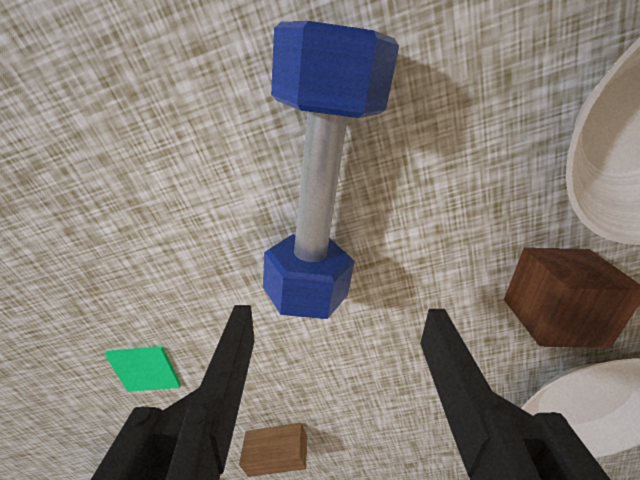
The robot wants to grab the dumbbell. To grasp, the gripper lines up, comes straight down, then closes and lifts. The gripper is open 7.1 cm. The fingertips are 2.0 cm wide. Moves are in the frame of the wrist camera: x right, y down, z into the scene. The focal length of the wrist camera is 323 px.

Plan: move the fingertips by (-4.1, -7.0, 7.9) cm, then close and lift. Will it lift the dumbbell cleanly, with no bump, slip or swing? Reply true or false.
false

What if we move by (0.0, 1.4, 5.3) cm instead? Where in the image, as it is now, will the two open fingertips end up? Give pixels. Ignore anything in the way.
(272, 324) and (394, 326)

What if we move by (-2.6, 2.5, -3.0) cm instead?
(153, 427) and (374, 430)

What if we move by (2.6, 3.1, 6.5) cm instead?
(316, 347) and (431, 349)

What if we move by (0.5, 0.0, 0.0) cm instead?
(264, 324) and (435, 327)

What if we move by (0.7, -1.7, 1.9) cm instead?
(276, 278) and (426, 281)

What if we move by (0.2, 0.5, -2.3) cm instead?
(245, 356) and (452, 359)

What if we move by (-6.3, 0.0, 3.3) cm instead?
(143, 307) and (282, 310)

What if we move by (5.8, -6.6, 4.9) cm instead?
(374, 185) and (499, 188)
